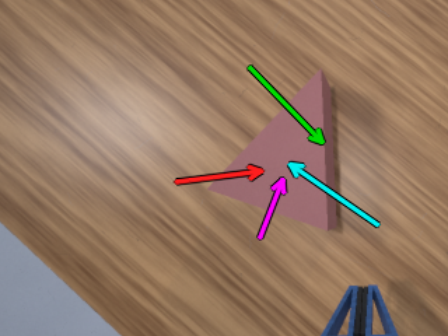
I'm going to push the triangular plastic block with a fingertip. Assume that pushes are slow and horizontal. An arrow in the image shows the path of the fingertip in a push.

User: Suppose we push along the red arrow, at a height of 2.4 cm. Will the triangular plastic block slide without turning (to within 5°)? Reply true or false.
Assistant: false
